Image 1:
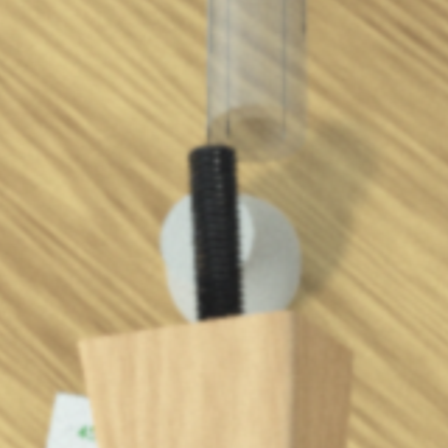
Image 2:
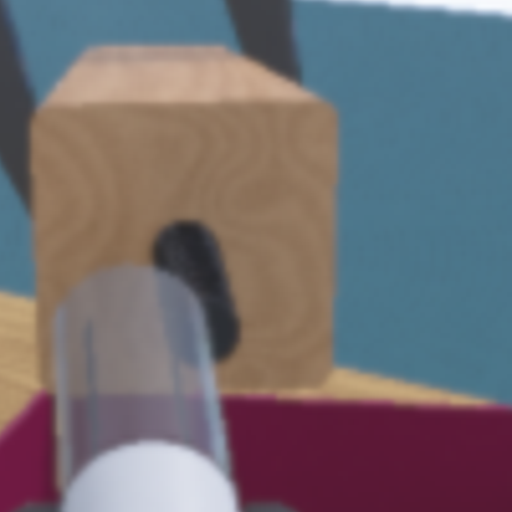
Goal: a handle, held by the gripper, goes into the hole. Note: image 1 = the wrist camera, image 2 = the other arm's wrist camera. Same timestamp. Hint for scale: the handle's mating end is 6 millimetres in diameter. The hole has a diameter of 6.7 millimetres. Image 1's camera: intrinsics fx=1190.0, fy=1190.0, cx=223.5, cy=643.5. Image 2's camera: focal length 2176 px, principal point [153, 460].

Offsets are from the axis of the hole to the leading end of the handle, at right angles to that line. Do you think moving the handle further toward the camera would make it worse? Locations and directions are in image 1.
No

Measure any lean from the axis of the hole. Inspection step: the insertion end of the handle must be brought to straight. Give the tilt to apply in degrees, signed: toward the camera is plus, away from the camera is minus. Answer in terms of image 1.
-11°

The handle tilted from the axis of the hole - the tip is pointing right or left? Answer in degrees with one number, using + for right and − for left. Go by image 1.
-3
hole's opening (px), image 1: [256, 135]
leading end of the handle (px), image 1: [212, 152]
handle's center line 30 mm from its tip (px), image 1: [225, 411]
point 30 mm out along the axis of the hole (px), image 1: [256, 384]
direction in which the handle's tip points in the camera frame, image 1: [-0.05, -1.00, -0.02]
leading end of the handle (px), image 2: [203, 333]
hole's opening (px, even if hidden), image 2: [129, 332]
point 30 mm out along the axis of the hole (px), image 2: [110, 162]
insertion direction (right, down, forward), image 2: [0.06, 0.54, -0.84]
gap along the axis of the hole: 0.6 mm
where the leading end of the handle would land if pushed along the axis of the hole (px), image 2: [204, 337]
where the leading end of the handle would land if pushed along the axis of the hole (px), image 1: [212, 147]

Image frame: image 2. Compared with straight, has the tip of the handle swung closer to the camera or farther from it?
closer

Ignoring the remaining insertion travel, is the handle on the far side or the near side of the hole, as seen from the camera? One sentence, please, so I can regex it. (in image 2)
It is on the far side.

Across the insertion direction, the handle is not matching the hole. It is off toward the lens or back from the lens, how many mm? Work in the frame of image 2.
Back from the lens, 1.3 mm.
